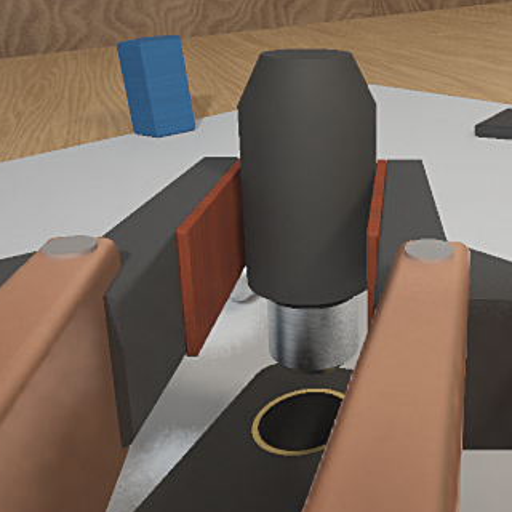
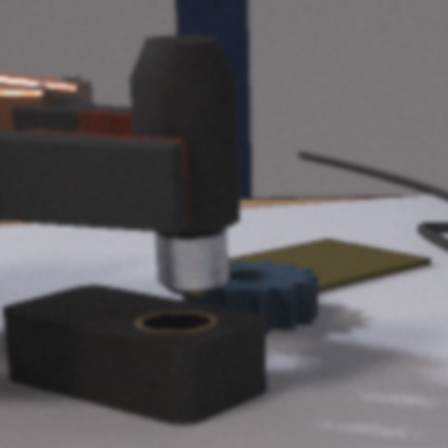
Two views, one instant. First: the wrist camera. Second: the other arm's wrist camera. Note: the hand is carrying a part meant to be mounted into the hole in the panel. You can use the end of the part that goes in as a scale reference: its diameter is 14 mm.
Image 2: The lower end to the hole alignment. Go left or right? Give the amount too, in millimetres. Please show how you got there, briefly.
Lower end at [193, 288], hole at [176, 322]
Gap along the axis ≈ 7.8 mm
Pushed straight in, it lands at [195, 326]
Its miss has a component of 18.6 px right
Scale that way ≈ 5.05 px/mm
Offset = 18.6 / 5.05 = 3.7 mm
Final answer: 3.7 mm left
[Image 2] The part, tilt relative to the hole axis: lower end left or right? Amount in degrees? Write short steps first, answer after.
Lower end at [193, 288]
30 mm back along its center line: [185, 135]
If it were straight, that would be at [187, 133]
The difference has a component of 1.9 px left
At about 5.4 px/mm, that's 1.9 / 5.4 = 0.4 mm
Its rear end leans asin(0.4 / 30) = 1° that way, so its lower end points right
Final answer: 1° right
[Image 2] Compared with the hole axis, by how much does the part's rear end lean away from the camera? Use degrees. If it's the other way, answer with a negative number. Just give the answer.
-5
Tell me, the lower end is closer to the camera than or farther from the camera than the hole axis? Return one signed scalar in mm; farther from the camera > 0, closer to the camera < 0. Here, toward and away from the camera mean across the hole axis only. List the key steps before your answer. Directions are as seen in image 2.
Image 2: lower end at [193, 288], hole at [176, 322]
Image 1: lower end at [314, 357], hole at [304, 419]
Let g be the gap along the axis, d the offset away from image 2's camera, and s the offset to the right in image 2
s ≈ 3.7 mm
In image 2 it looks 6.6 mm out along the axis: 0.96 g + 0.27 d = 6.6
In image 1 it looks 2.9 mm across the axis (right is positive): -0.98 d - 0.19 s = 2.9
Solving: g = 7.9 mm, d = -3.7 mm
Final answer: -3.7
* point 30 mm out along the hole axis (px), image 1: [279, 240]
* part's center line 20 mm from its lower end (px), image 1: [311, 238]
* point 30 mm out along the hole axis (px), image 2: [169, 172]
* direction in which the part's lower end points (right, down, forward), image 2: [-0.02, 0.92, 0.40]
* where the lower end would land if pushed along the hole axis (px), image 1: [320, 400]
